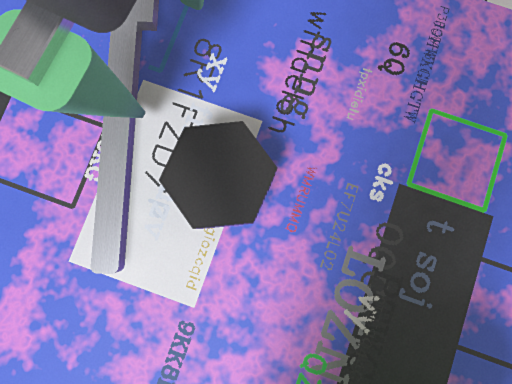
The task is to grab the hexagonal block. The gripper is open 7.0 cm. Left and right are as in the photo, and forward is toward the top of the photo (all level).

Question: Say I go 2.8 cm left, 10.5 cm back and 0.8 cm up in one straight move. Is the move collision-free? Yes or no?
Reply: Yes
